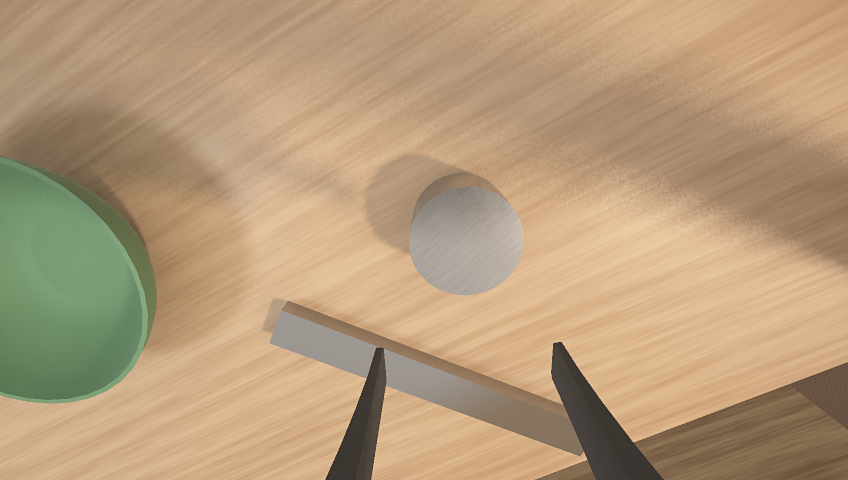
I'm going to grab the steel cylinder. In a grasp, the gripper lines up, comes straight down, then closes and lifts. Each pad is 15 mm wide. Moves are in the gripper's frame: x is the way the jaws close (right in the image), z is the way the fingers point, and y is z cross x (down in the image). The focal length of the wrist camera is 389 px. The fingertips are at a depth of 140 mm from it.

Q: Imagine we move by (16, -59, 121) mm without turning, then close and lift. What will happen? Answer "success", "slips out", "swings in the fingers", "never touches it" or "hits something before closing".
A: never touches it
